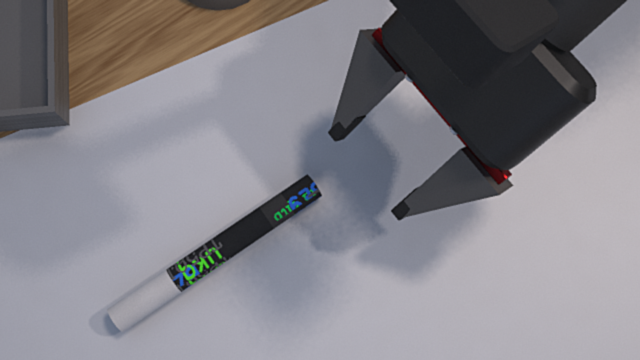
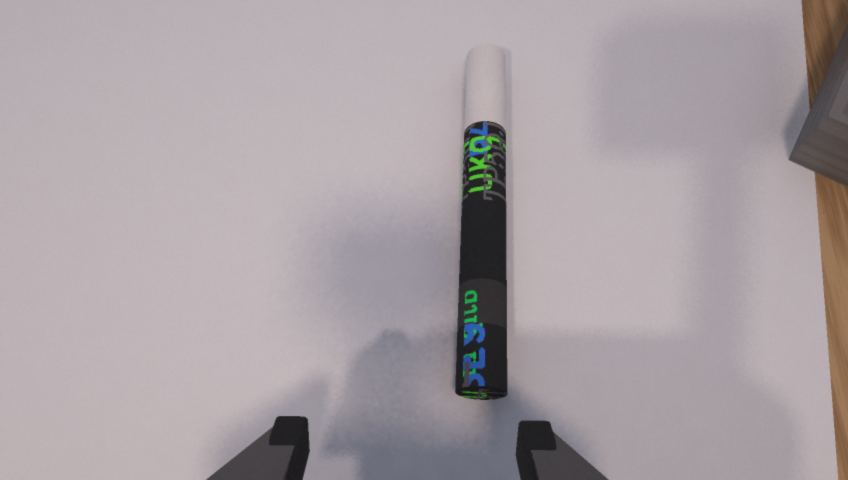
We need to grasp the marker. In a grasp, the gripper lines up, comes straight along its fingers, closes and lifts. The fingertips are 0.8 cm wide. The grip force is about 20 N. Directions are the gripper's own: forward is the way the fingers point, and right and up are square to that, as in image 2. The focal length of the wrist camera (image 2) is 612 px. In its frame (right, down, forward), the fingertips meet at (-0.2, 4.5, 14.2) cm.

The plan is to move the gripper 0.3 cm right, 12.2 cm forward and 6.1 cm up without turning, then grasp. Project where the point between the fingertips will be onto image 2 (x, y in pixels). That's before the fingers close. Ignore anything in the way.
(429, 94)

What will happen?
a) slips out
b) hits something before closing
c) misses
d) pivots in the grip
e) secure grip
b

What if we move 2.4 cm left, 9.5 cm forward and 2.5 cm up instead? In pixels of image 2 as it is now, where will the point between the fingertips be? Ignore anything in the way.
(351, 203)
